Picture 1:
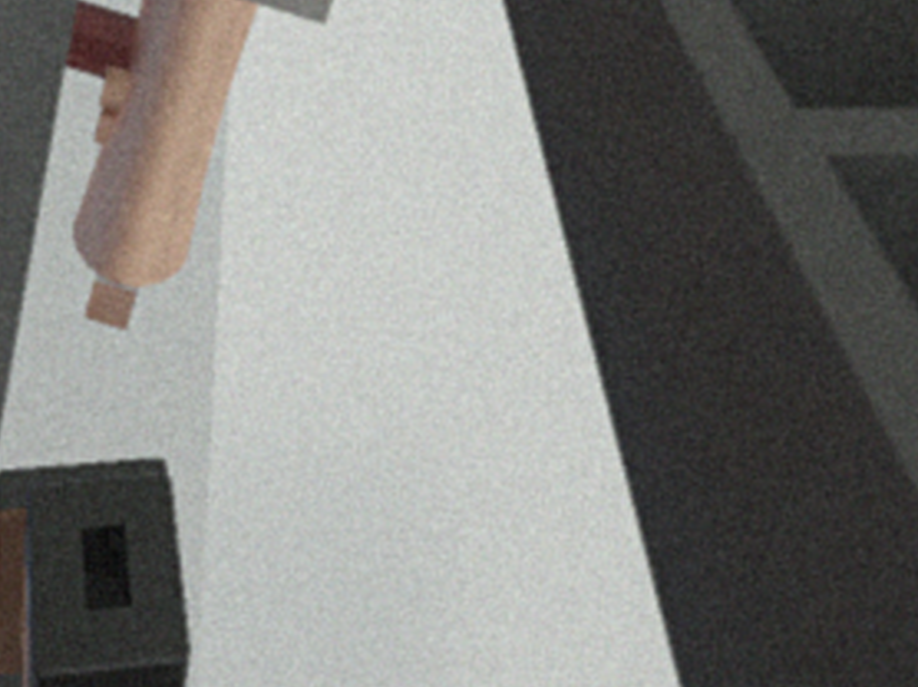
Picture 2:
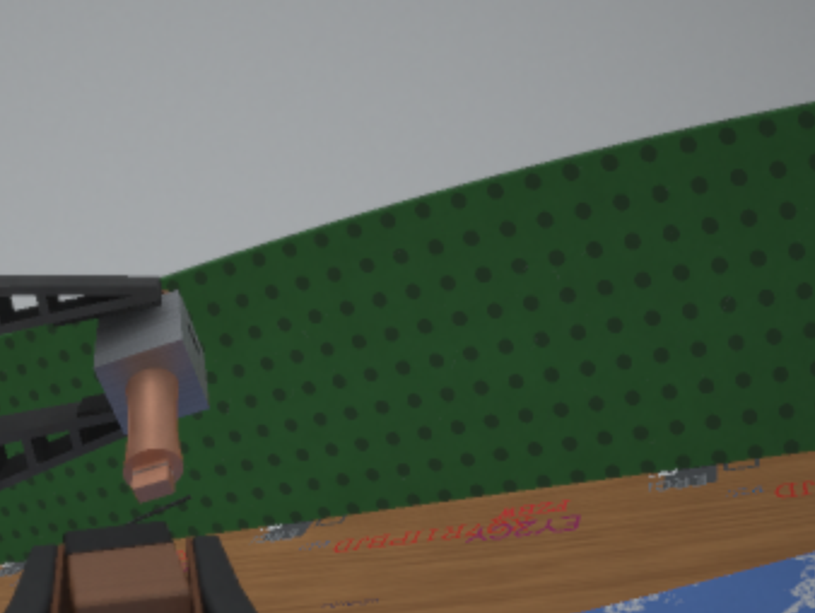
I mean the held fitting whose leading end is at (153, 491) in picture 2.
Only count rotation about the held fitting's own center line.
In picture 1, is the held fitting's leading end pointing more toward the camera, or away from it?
away
